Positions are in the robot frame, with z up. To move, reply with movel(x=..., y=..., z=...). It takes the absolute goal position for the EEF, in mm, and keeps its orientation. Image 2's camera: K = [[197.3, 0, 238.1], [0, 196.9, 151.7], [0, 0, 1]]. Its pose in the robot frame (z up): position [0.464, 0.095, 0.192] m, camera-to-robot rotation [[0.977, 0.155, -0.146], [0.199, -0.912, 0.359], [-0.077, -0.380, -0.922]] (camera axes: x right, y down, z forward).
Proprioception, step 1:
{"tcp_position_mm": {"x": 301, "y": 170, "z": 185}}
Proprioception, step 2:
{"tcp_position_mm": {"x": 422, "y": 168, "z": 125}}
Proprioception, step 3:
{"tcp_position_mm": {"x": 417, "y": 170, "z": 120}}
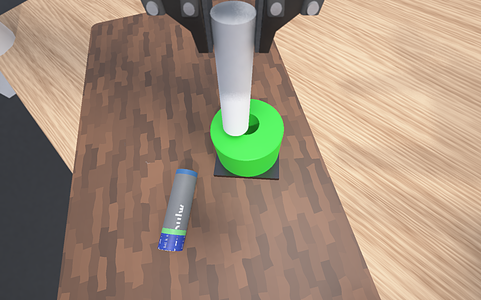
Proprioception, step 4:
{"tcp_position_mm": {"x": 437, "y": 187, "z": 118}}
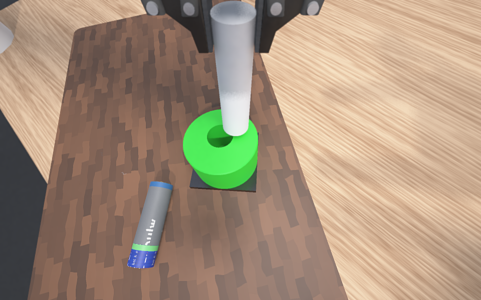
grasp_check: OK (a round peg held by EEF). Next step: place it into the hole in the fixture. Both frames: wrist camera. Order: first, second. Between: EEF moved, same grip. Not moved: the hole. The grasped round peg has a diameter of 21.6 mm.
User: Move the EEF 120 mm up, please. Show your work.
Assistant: Now at {"x": 437, "y": 187, "z": 118}
Move by {"x": 0, "y": 0, "z": 120}
x: 437 + 0 = 437
y: 187 + 0 = 187
z: 118 + 120 = 238
So: movel(x=437, y=187, z=238)
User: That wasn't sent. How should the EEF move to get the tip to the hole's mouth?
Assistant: movel(x=425, y=178, z=113)
